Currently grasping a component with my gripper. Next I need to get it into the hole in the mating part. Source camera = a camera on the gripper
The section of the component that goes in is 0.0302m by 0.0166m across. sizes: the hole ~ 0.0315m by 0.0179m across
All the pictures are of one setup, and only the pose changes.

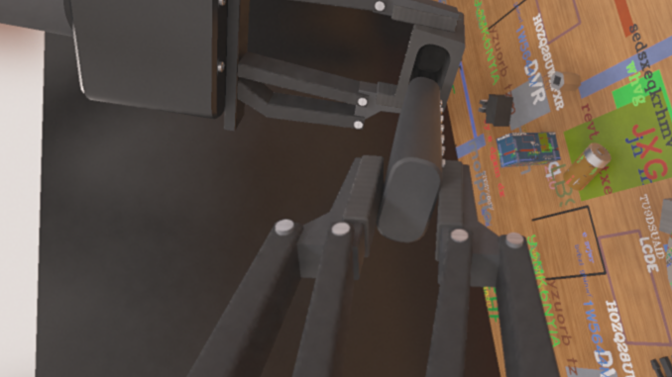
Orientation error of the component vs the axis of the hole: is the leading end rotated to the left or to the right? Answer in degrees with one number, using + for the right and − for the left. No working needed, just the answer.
-1

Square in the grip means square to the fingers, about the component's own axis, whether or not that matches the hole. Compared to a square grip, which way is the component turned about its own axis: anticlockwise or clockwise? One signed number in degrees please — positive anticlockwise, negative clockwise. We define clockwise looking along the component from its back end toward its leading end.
-14

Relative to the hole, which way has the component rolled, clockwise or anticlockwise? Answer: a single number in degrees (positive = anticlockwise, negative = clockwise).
-1

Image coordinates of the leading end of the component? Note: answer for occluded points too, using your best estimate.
[419, 105]

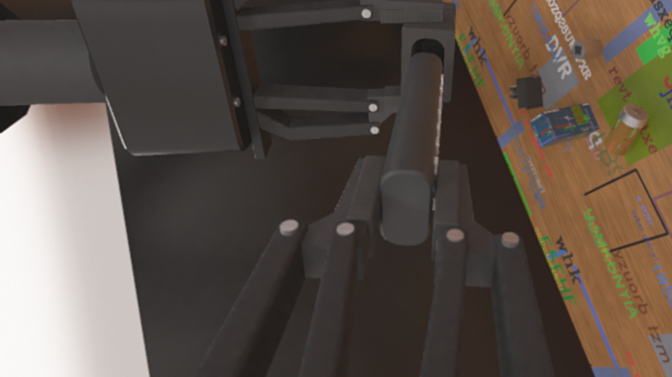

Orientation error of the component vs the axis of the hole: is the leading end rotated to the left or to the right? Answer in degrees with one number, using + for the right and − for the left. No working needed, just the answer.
0

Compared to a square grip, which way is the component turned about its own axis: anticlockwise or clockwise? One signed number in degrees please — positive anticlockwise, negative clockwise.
0

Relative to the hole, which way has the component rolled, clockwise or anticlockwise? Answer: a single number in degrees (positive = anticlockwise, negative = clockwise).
0

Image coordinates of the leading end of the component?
[425, 80]

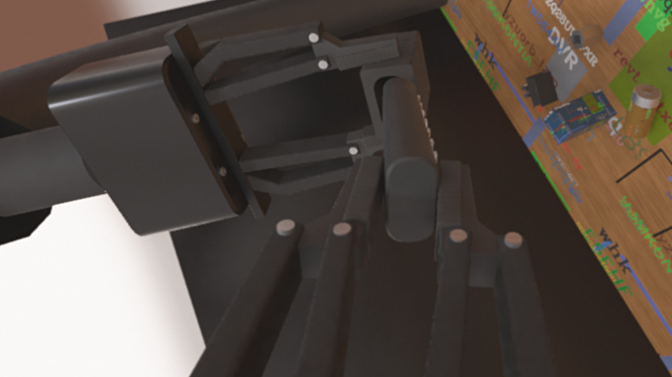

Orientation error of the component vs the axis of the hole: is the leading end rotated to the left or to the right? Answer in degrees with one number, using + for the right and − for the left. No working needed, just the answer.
-6

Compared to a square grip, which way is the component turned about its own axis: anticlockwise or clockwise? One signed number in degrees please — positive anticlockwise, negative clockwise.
+1

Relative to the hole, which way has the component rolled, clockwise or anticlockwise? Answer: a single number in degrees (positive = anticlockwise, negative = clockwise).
-12

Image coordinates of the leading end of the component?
[399, 105]

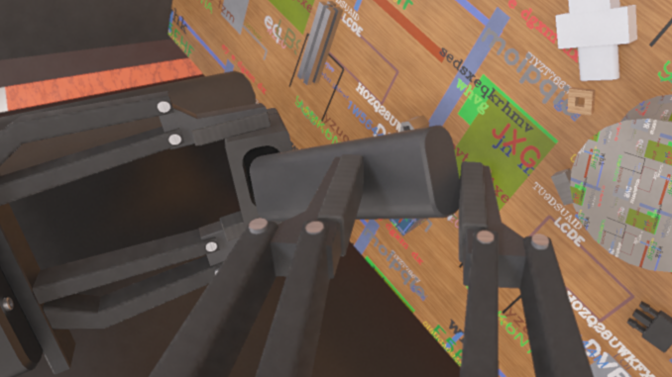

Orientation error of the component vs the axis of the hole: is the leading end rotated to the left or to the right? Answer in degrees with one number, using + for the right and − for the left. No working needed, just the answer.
-30

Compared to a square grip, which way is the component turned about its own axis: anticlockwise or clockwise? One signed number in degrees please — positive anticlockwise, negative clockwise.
+21

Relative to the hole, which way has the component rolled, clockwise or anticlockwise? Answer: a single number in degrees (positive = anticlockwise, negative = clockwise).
-6

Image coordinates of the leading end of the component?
[269, 187]
